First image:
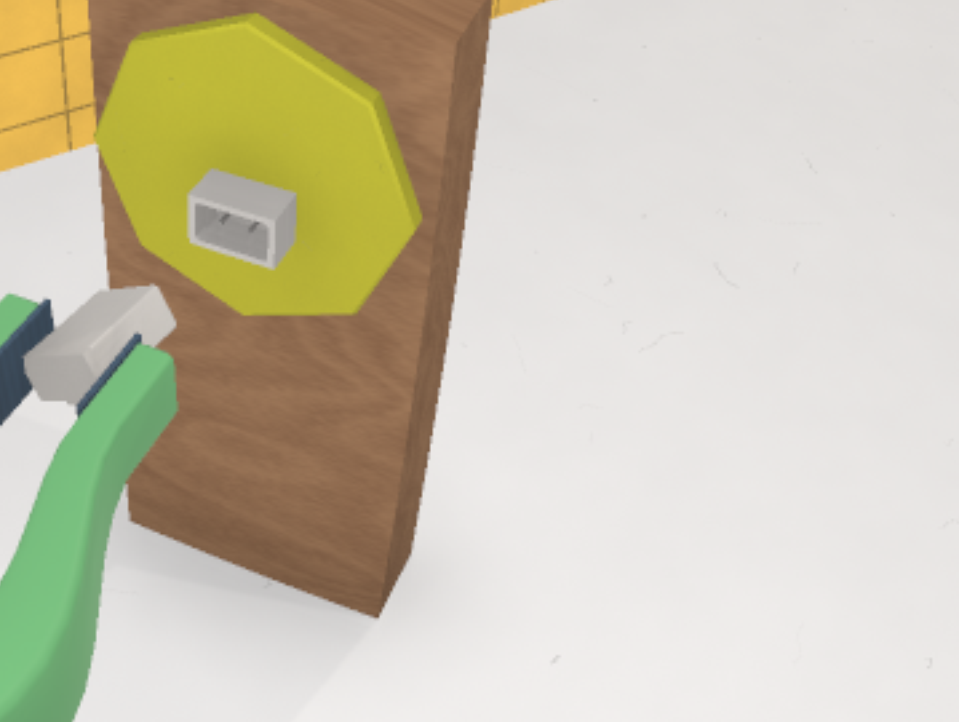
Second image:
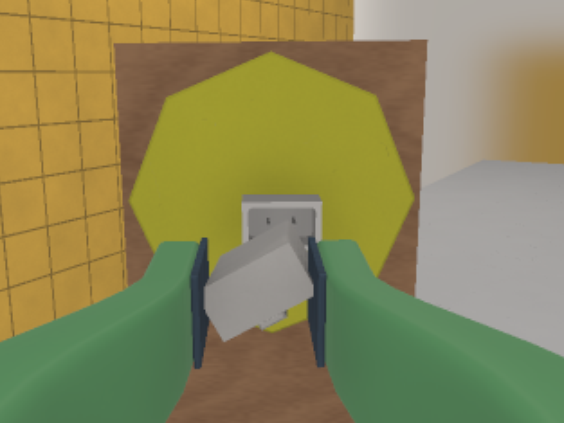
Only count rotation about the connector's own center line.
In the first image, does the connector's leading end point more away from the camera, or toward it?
Away

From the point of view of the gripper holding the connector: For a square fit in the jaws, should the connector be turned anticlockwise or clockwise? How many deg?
Clockwise, 29.2°
